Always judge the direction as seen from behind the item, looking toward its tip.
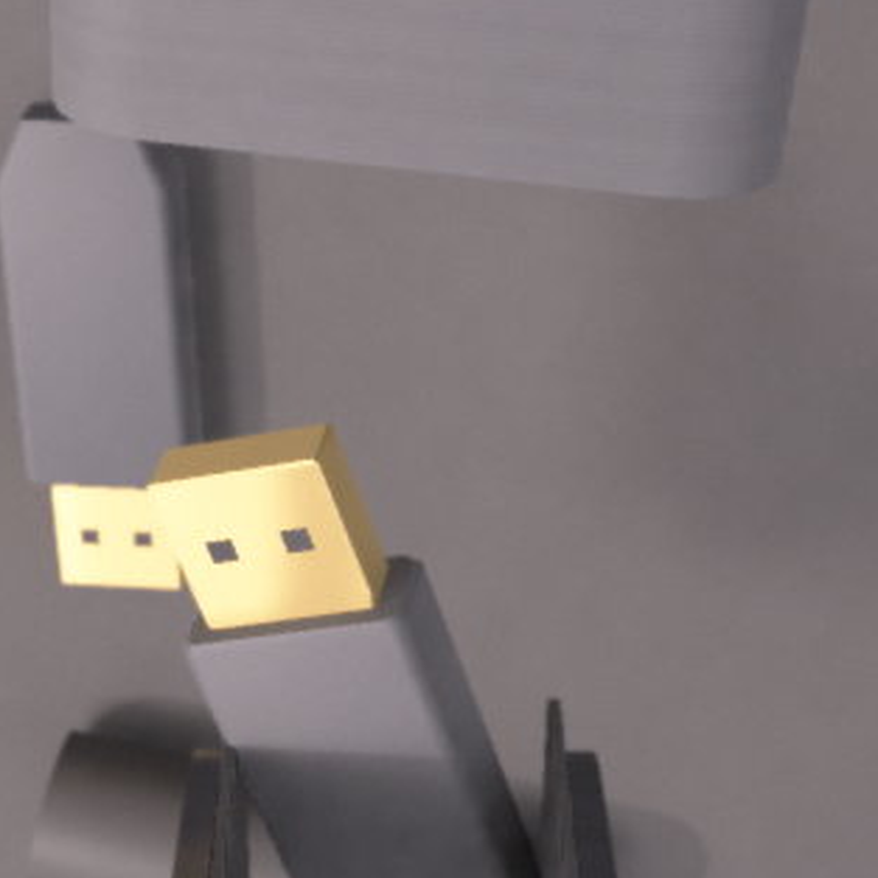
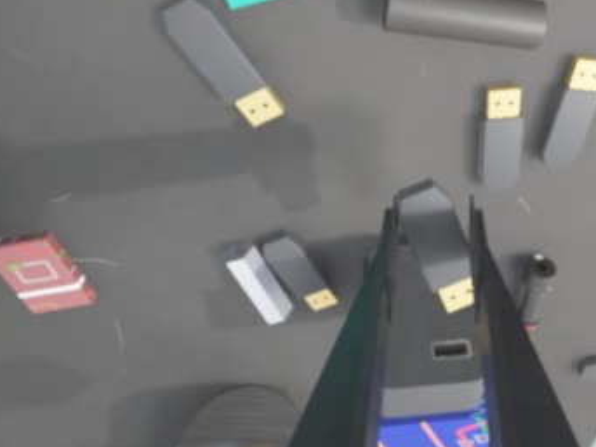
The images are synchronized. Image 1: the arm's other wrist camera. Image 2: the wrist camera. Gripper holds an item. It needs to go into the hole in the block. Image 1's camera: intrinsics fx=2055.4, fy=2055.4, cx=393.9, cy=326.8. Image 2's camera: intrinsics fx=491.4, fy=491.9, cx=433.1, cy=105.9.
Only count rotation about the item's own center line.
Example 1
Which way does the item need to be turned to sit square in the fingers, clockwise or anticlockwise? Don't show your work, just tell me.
Clockwise
